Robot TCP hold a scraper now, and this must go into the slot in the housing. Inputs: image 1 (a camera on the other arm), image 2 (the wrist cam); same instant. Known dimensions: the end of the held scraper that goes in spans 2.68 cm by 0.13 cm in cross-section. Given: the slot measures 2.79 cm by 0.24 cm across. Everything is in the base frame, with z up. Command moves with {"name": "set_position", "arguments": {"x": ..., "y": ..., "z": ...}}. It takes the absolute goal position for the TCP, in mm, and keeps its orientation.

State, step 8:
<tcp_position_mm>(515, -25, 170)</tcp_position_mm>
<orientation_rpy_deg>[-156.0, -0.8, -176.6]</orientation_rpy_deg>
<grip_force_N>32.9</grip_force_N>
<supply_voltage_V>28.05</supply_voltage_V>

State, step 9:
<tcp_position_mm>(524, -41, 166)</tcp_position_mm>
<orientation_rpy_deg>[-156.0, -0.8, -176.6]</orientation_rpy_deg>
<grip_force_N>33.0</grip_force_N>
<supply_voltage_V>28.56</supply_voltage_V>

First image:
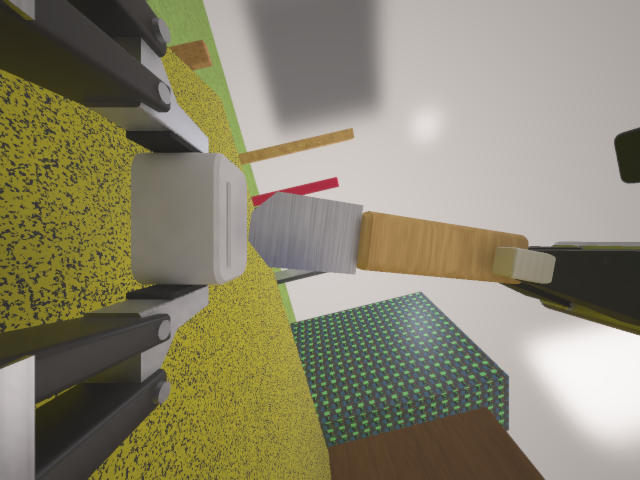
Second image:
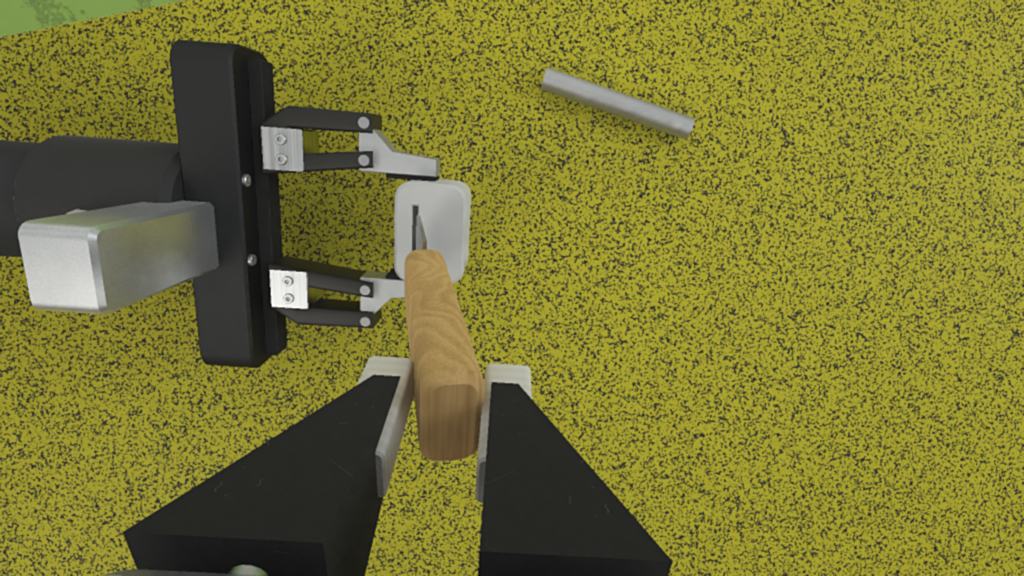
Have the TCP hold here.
{"name": "set_position", "arguments": {"x": 524, "y": -41, "z": 166}}
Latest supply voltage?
28.56 V
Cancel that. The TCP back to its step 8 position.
{"name": "set_position", "arguments": {"x": 515, "y": -25, "z": 170}}
